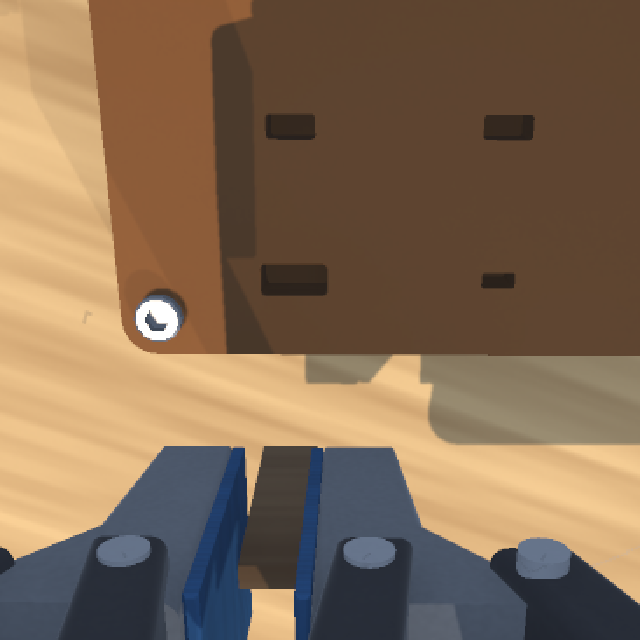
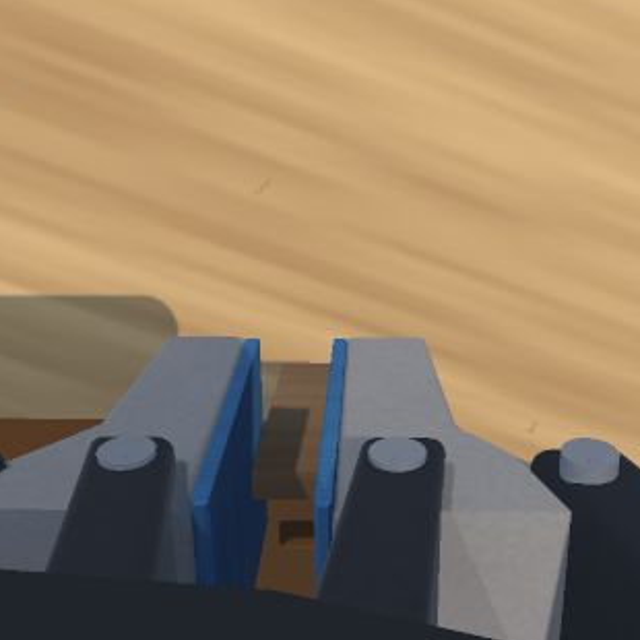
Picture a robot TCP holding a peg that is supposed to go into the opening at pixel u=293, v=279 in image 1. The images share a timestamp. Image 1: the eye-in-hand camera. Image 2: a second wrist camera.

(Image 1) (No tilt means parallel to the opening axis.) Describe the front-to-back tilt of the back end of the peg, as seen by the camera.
Leaning away from the camera

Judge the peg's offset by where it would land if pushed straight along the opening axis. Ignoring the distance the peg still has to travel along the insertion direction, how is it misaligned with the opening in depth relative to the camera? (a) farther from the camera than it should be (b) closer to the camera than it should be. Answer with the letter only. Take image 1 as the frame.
a

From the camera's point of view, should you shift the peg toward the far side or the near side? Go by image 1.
The near side
